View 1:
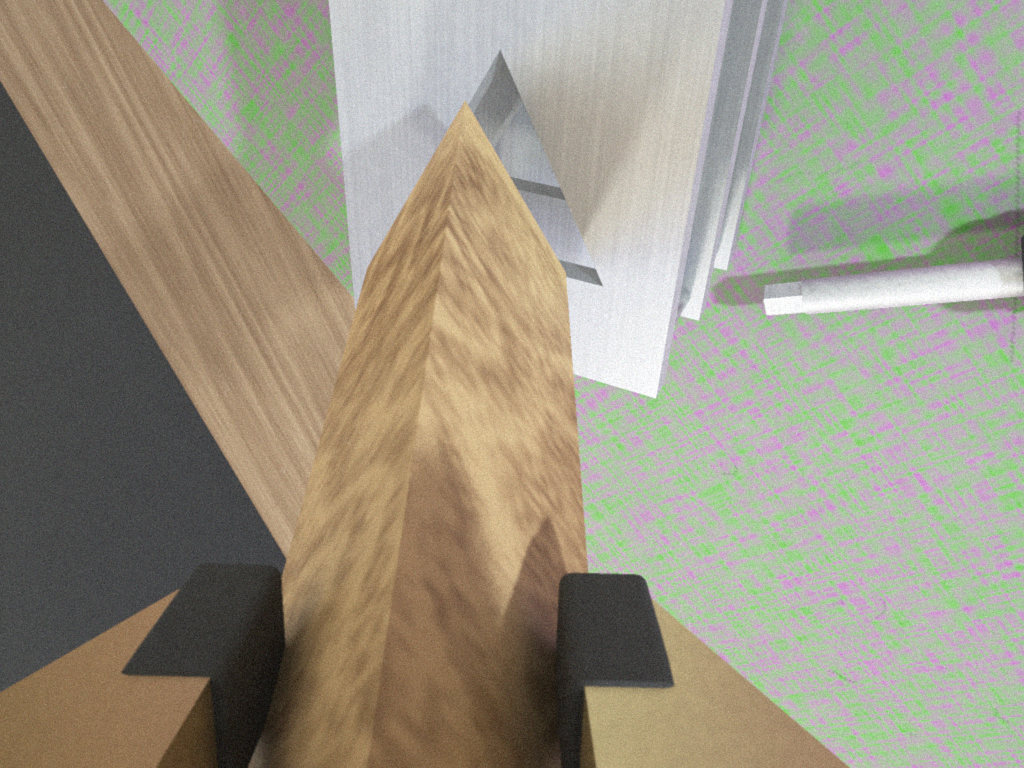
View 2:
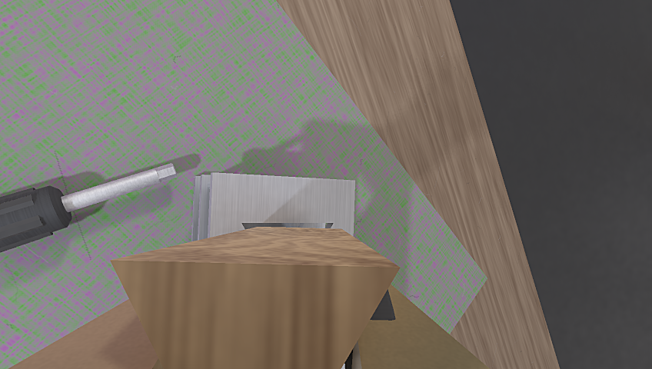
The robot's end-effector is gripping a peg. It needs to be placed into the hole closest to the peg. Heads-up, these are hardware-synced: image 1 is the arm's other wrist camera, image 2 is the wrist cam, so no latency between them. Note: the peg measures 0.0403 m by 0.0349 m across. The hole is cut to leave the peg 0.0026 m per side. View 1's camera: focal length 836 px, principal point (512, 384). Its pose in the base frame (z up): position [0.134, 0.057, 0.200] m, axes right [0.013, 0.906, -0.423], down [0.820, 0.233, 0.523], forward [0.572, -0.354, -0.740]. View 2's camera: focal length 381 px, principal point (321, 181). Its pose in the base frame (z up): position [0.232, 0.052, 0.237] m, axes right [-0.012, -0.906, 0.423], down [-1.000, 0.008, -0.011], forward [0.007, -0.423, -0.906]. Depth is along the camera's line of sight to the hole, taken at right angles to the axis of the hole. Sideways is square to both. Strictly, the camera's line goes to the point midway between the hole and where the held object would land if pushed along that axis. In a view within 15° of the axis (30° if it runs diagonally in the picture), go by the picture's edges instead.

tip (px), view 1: (466, 218)
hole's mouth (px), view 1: (496, 195)
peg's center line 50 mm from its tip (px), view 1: (448, 380)
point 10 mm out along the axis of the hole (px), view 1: (473, 214)
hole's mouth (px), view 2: (288, 251)
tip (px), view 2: (299, 252)
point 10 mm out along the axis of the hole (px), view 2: (296, 254)
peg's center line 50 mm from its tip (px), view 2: (292, 266)
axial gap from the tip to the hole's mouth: 10.3 mm
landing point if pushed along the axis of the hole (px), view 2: (291, 248)
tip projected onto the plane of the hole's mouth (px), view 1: (489, 199)
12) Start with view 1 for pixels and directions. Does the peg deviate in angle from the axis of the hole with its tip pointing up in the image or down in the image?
up
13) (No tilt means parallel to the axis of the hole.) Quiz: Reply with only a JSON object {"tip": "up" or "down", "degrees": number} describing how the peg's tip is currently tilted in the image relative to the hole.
{"tip": "up", "degrees": 19}
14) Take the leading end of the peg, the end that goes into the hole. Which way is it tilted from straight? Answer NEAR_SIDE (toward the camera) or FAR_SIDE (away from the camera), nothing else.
FAR_SIDE
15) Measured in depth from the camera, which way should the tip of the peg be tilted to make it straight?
Toward the camera
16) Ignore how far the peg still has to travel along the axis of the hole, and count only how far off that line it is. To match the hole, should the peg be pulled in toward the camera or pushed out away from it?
Pulled in
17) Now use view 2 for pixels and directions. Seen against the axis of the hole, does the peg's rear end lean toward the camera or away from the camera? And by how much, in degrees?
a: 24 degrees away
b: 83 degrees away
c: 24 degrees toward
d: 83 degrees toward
c
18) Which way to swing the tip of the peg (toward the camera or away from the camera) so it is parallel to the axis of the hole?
toward
